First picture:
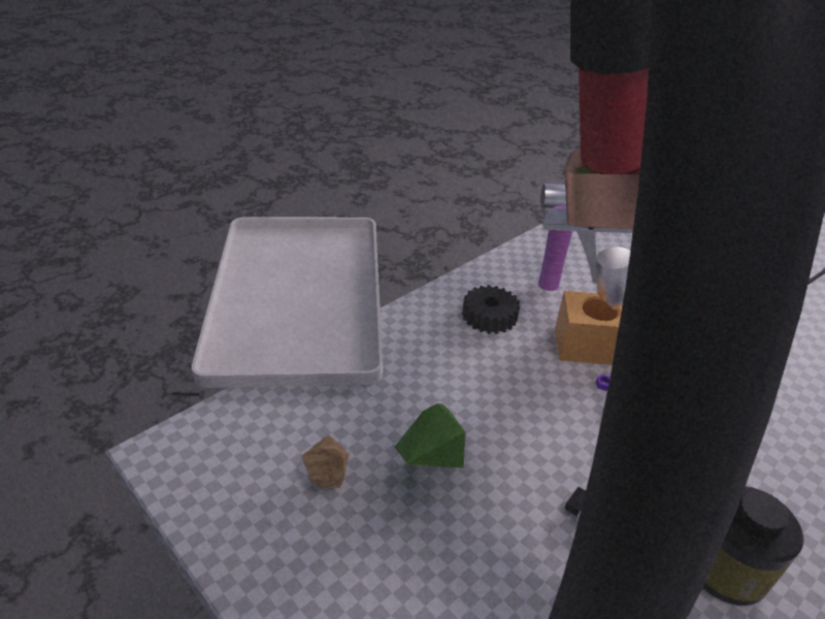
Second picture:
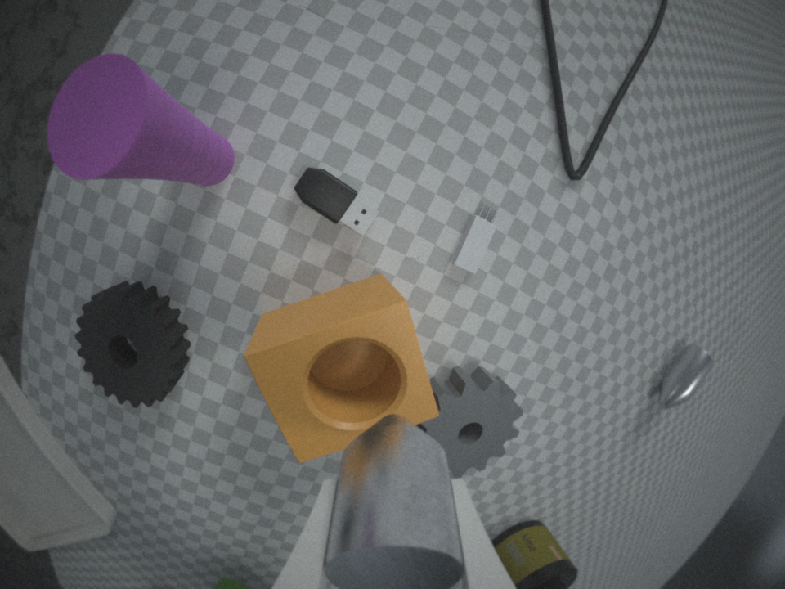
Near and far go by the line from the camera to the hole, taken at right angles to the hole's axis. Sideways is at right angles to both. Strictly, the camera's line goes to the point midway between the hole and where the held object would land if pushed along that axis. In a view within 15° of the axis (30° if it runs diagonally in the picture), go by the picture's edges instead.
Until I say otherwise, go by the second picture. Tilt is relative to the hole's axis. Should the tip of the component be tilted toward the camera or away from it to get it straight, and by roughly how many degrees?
Away from the camera, 3°
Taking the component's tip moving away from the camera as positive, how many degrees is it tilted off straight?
-3°
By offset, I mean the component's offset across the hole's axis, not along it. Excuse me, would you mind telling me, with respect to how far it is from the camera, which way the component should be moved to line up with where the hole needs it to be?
Nearer the camera
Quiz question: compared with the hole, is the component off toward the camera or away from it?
Away from it
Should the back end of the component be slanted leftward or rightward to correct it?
It should be slanted rightward.
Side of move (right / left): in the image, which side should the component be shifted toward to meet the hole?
Left
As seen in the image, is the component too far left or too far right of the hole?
Too far right
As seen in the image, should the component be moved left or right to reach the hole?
Left
